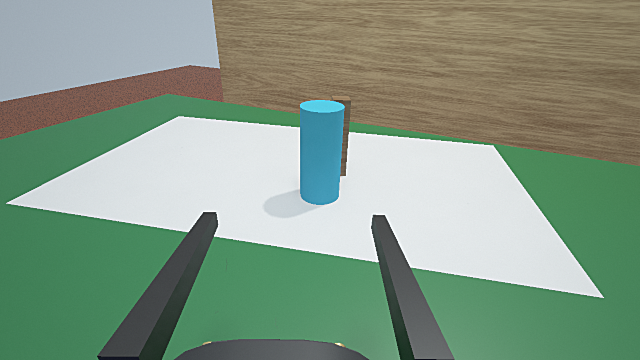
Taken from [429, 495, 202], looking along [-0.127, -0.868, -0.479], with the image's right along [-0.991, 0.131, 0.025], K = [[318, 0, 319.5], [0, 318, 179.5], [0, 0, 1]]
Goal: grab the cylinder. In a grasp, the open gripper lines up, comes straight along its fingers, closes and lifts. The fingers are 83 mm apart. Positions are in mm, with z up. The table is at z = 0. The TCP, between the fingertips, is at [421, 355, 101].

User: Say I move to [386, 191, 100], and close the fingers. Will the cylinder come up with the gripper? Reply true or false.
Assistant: false
